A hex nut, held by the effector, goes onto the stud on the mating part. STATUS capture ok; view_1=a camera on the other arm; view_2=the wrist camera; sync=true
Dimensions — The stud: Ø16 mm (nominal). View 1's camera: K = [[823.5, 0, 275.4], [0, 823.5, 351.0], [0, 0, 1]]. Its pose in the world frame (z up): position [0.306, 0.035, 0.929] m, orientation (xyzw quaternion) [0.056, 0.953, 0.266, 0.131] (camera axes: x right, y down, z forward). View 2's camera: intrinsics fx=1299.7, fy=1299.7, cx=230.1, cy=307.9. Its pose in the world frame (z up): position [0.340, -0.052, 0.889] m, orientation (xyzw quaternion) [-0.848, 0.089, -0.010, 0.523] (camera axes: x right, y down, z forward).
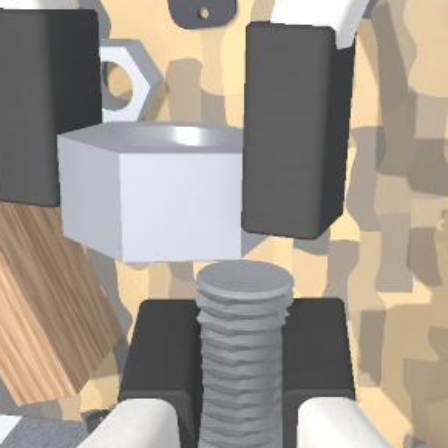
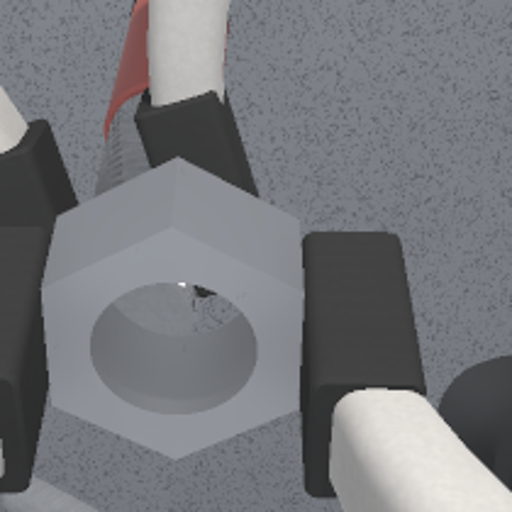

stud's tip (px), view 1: (245, 275)
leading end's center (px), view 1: (172, 235)
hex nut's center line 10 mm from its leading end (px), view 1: (171, 163)
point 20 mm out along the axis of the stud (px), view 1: (250, 146)
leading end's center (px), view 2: (179, 274)
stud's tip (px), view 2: (130, 319)
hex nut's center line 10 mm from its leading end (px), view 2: (175, 329)
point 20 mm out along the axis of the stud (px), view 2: (112, 425)
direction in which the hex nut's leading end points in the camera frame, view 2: [0.01, -0.59, 0.81]
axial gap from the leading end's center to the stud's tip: 9.2 mm
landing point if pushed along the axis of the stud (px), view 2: (184, 230)
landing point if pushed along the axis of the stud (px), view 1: (172, 296)
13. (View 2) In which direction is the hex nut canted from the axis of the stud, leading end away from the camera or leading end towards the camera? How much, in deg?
2° towards
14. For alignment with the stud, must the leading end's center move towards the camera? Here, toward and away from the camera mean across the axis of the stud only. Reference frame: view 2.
no
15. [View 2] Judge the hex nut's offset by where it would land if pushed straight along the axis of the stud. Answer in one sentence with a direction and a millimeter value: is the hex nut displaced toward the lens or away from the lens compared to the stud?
It is displaced 13.5 mm toward the lens.
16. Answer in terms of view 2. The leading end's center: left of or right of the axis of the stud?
right
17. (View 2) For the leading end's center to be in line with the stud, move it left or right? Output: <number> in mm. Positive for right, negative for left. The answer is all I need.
-4.8
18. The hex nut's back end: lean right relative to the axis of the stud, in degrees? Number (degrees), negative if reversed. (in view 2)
+1
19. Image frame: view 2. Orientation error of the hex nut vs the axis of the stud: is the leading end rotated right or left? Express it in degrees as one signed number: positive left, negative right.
+1
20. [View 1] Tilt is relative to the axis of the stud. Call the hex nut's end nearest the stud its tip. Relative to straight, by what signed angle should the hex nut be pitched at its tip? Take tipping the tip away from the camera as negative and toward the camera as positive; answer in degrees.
-2°
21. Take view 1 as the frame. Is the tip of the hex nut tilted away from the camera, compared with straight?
No
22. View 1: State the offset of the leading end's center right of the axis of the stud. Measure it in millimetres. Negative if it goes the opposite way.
-10.8
